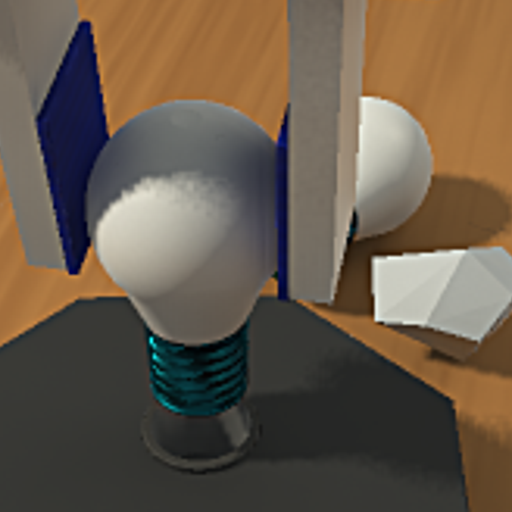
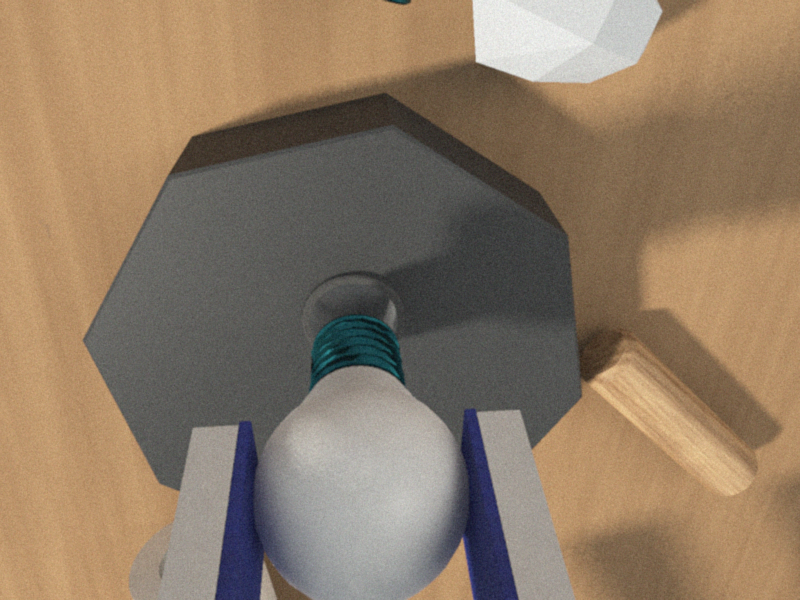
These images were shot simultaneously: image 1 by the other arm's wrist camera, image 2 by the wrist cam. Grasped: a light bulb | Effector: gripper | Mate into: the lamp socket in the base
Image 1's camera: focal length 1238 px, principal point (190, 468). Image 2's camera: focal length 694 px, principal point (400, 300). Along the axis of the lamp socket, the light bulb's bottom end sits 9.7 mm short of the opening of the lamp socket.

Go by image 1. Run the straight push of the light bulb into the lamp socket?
Yes. It's lined up and straight, so guide it straight in.

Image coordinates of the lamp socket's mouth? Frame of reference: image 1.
(200, 423)

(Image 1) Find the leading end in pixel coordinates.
(199, 384)

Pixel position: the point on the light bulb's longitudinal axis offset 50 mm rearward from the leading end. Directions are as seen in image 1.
(186, 128)

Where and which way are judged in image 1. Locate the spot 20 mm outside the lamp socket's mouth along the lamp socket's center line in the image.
(195, 338)

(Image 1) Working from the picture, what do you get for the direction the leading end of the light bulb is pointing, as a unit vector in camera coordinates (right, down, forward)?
[0.04, 0.66, 0.75]

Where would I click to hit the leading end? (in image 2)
(355, 349)

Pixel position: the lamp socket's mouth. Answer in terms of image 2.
(353, 321)

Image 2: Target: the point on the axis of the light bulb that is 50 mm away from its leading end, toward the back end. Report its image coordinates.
(365, 573)

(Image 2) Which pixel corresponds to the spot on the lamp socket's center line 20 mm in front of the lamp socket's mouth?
(355, 382)

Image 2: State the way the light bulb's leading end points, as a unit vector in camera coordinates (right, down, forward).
[-0.08, -0.51, 0.86]

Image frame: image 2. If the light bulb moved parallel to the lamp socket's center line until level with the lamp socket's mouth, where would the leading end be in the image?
(355, 321)

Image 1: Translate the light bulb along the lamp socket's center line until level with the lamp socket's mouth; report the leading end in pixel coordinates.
(201, 424)
